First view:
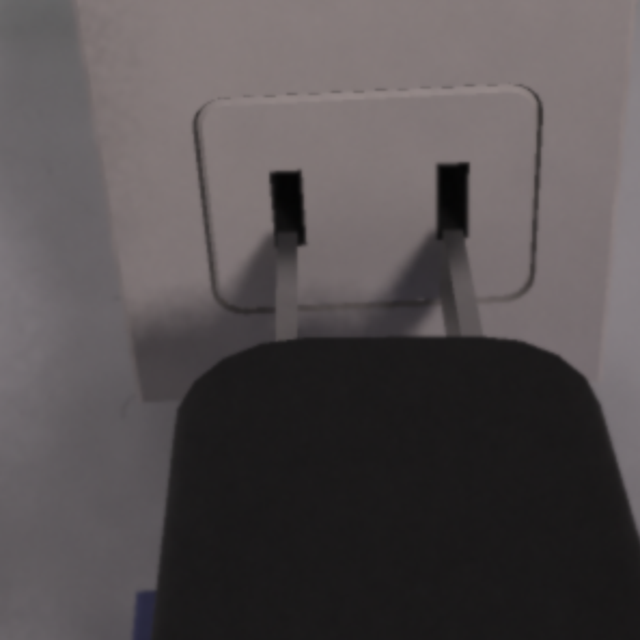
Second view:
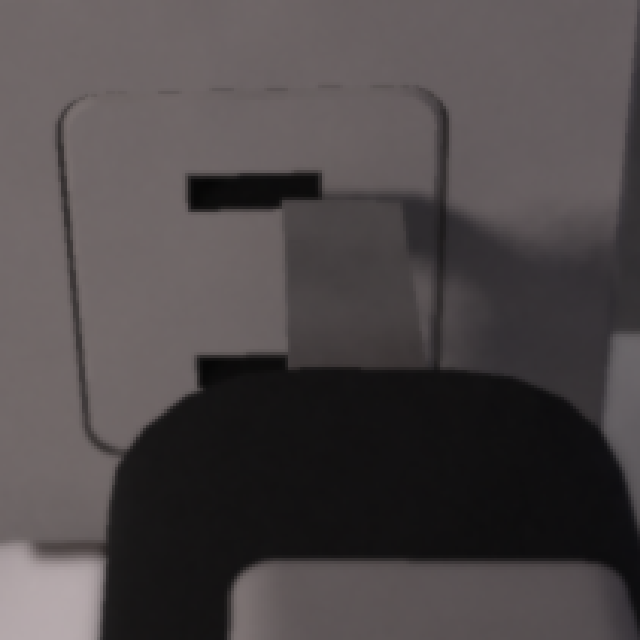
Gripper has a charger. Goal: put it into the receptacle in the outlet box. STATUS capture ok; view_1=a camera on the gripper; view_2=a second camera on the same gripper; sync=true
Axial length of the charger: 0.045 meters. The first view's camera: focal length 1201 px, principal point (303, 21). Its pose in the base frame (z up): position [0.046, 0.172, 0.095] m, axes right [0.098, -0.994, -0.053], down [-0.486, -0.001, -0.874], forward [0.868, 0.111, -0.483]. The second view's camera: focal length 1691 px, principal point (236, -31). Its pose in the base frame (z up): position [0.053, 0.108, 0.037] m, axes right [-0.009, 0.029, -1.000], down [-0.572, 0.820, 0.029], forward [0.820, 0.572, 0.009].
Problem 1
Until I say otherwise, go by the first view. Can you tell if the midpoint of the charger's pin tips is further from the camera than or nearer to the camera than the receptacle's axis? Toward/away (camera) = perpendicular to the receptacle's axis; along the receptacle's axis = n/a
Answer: further
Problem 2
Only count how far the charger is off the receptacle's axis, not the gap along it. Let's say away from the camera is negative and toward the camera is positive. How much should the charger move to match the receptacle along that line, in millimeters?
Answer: +4.3 mm
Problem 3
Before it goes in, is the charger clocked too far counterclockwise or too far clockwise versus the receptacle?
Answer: clockwise
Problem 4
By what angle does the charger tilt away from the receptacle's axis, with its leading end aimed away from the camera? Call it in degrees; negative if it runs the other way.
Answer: 0
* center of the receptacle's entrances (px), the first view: (370, 205)
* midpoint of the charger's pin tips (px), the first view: (369, 260)
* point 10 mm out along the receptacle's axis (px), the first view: (378, 294)
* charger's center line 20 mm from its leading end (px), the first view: (386, 467)
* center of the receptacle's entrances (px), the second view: (256, 284)
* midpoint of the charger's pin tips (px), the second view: (335, 300)
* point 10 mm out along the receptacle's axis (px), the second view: (260, 411)
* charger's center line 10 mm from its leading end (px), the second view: (346, 430)
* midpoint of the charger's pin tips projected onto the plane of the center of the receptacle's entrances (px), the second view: (334, 285)
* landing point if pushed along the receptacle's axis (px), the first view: (368, 249)
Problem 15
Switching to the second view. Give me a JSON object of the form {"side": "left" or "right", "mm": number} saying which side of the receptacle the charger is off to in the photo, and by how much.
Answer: {"side": "right", "mm": 4.3}
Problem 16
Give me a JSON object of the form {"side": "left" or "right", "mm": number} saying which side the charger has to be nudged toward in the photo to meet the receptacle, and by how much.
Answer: {"side": "left", "mm": 4.3}
